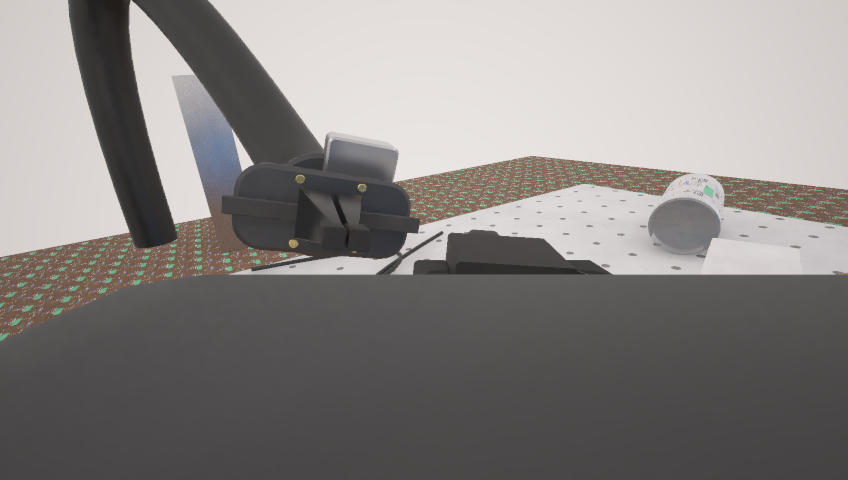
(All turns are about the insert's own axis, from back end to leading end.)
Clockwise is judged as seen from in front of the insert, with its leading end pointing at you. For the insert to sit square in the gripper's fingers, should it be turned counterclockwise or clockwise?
clockwise
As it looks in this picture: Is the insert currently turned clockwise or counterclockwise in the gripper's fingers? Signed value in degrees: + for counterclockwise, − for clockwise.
-4
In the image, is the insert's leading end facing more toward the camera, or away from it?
away
